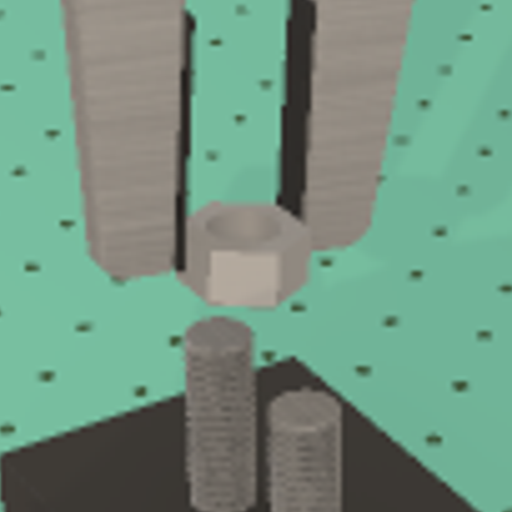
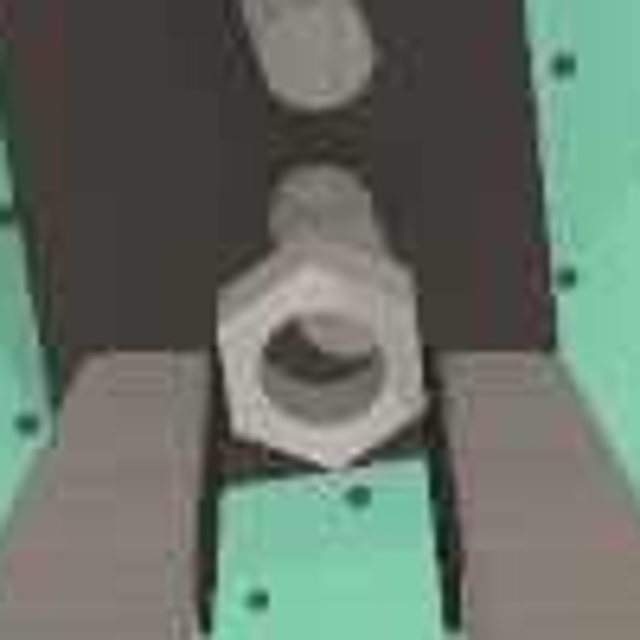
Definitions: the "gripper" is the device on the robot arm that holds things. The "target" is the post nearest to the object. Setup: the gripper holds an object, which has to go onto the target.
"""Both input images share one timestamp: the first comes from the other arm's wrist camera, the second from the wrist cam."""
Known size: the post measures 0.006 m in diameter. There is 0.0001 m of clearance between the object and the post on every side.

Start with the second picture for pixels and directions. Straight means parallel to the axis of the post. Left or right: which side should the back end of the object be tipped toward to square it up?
Right

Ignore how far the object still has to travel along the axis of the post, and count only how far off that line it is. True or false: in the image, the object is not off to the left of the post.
False

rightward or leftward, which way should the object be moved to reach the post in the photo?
rightward

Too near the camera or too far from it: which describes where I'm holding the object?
Too near the camera.

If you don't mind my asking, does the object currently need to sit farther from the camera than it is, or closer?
farther

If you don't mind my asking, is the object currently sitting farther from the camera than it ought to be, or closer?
closer
